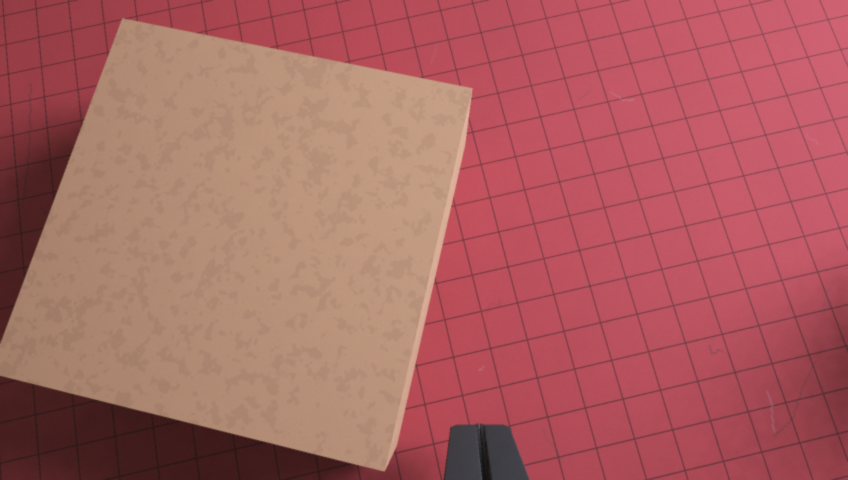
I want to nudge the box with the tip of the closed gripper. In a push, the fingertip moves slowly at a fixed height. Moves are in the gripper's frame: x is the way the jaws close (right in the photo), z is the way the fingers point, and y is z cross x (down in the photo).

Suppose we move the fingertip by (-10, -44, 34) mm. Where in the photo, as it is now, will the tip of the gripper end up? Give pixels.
(434, 206)

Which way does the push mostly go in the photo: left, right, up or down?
up

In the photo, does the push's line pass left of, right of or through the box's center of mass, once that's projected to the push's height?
Right of it

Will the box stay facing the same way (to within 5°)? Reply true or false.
false
